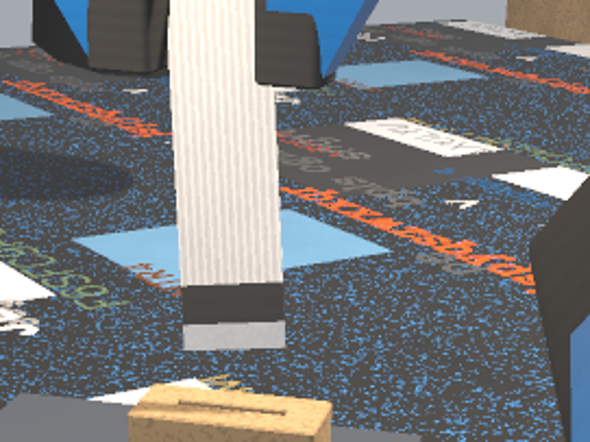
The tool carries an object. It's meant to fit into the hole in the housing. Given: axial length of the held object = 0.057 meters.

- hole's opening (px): [231, 406]
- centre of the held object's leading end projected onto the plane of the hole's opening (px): [234, 402]
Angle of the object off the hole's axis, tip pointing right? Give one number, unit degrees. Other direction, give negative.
3
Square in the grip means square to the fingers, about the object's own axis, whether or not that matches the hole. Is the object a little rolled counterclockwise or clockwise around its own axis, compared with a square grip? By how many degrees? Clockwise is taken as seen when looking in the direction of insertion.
counterclockwise, 5°
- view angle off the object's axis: 88°
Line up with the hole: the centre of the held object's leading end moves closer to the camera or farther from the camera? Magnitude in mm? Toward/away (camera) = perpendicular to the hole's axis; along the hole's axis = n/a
closer, 2 mm
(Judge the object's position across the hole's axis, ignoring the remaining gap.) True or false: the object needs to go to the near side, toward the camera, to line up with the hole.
True
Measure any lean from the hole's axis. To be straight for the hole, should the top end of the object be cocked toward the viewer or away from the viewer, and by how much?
Toward the viewer, 17°
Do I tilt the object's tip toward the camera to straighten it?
No.
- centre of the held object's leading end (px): [234, 349]
